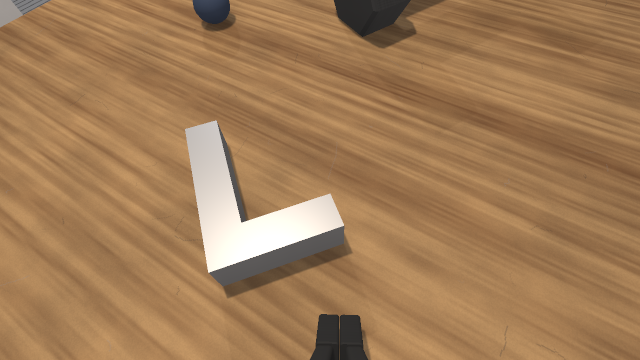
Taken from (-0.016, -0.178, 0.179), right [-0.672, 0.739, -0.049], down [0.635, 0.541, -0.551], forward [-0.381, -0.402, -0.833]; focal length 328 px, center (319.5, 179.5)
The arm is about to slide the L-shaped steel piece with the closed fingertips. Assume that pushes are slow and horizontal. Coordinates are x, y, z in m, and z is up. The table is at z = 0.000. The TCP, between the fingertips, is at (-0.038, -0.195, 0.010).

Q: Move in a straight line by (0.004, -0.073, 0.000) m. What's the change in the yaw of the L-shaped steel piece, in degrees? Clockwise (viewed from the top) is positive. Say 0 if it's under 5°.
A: 16
